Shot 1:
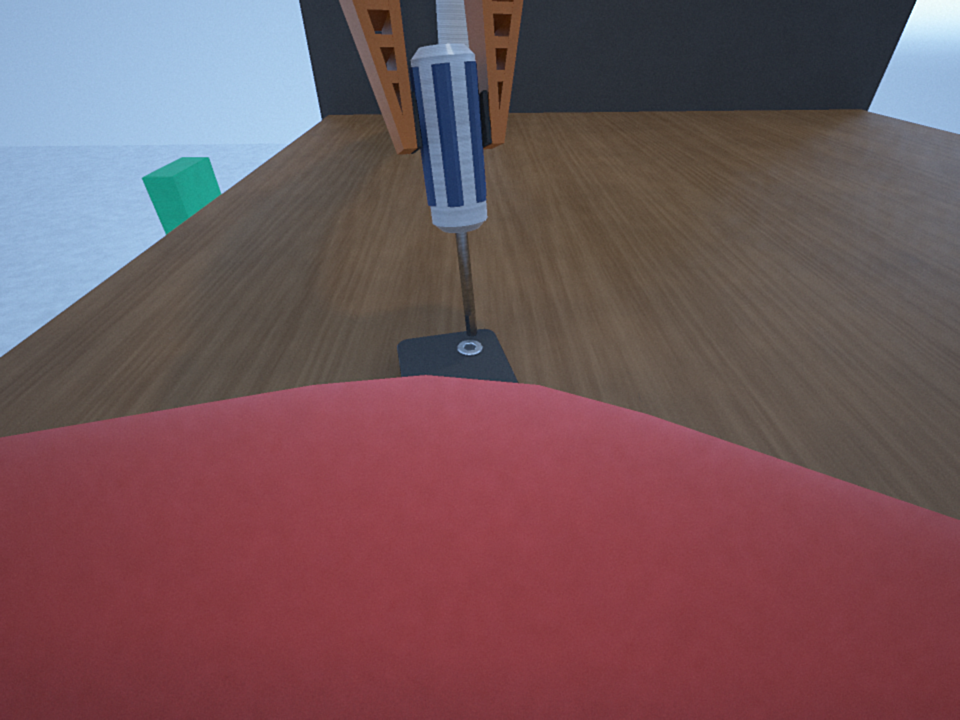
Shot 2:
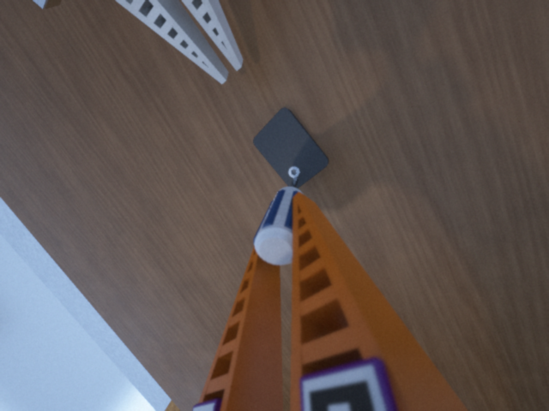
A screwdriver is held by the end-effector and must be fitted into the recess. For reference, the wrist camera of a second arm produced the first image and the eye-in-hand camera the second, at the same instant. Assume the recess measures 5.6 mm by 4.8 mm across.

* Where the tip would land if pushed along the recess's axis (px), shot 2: [296, 178]
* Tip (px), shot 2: [295, 179]
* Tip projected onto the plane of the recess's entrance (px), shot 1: [472, 337]
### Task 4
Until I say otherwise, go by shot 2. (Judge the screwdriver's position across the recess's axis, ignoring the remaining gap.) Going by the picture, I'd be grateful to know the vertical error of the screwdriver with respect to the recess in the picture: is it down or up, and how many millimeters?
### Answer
Down, 6 mm
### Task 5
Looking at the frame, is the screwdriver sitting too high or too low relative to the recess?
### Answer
Too low
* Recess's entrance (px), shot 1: [469, 346]
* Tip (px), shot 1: [472, 334]
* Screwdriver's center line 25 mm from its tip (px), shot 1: [466, 279]
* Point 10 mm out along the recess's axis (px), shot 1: [469, 326]
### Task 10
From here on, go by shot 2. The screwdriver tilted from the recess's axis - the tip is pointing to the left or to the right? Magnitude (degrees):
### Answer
Left, 7.4 degrees
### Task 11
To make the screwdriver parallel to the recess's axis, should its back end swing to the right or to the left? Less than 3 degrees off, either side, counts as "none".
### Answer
Left
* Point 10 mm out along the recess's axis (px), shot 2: [291, 174]
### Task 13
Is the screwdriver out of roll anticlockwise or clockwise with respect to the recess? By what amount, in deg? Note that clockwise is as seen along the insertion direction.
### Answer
Unclear from this view: probably between 5.0 degrees clockwise and 24.0 degrees anticlockwise. I'd look again from closer, or from another side.
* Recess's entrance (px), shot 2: [293, 172]
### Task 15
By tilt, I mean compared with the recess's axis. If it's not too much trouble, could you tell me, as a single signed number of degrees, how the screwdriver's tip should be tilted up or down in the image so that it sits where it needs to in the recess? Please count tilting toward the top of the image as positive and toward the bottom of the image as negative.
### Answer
-3.9°
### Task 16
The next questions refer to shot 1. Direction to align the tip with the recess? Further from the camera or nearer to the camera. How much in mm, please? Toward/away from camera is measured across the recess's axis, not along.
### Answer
Nearer, 6 mm
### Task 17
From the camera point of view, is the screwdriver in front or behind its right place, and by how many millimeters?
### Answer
Behind, 6 mm
